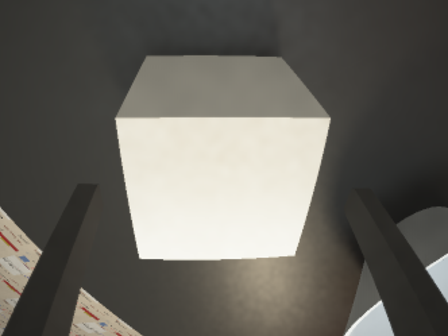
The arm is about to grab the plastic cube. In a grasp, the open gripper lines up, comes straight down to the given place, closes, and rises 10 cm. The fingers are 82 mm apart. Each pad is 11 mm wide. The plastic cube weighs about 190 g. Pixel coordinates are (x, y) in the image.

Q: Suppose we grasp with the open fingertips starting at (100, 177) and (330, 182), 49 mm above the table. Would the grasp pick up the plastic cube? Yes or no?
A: Yes
